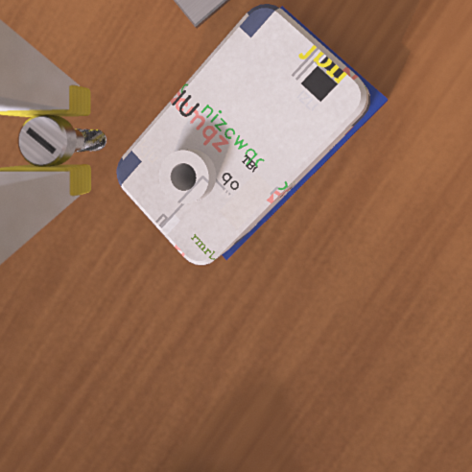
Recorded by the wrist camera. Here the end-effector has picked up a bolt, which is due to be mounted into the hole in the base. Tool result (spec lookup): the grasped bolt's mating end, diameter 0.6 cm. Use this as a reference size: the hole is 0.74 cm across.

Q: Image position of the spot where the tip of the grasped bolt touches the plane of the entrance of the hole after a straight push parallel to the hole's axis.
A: [100, 139]
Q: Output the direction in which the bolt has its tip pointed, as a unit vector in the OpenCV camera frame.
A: [0.17, 0.02, 0.99]
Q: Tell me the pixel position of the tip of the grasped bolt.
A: [96, 140]
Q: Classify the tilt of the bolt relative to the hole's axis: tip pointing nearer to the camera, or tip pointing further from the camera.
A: Further
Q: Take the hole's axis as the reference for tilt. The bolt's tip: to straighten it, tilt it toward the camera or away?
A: Toward, by 10.7°.
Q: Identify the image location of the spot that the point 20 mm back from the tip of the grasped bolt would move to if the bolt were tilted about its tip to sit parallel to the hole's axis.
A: [54, 142]
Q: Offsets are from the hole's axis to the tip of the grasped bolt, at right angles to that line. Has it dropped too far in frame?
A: No
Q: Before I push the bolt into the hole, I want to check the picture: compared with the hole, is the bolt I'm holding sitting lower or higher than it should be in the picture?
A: higher
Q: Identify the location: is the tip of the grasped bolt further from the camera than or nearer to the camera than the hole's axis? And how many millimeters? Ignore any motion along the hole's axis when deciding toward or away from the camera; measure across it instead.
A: Further, 23.5 mm
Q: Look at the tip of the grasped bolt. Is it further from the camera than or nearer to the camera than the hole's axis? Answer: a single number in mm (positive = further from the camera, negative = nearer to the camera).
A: 23.5
